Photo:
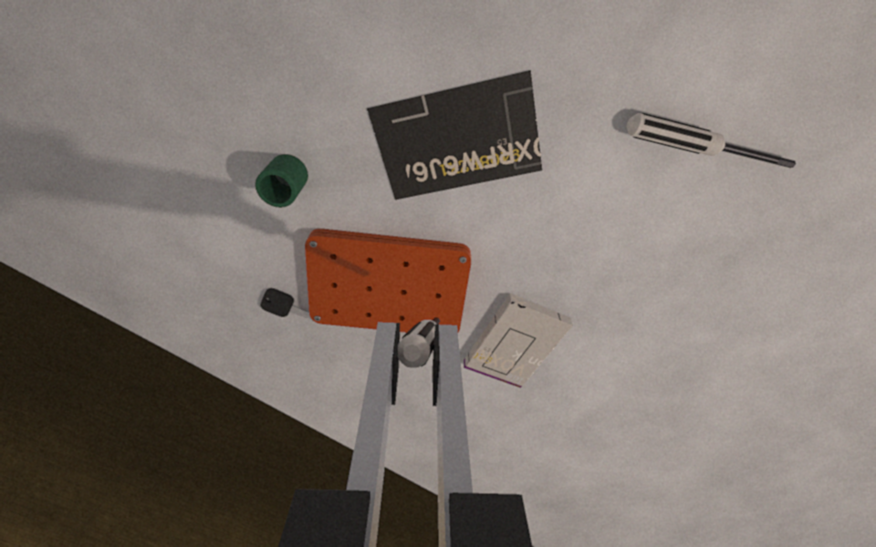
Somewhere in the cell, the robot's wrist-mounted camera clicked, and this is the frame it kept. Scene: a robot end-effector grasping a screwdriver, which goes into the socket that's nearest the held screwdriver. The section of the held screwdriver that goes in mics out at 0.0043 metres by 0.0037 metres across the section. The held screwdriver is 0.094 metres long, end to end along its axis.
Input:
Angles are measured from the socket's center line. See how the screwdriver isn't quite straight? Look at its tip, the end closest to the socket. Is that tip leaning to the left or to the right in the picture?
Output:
Right
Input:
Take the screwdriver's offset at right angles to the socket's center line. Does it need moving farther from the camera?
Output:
No.
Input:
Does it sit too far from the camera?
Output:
Yes.
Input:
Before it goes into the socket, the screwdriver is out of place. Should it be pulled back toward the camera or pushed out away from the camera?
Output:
Pulled back
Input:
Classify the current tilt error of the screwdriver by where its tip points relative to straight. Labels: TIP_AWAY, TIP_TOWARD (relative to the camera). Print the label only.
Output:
TIP_AWAY
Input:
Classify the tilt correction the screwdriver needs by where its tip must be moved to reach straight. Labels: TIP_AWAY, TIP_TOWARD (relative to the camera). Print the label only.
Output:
TIP_TOWARD
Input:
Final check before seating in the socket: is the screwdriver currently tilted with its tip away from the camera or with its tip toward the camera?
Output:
It is tilted with its tip 34° away from the camera.
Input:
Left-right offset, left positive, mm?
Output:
1.5 mm
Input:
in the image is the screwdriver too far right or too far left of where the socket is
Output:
too far left
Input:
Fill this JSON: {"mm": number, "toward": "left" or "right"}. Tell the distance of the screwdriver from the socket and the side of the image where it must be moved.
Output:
{"mm": 1.5, "toward": "right"}
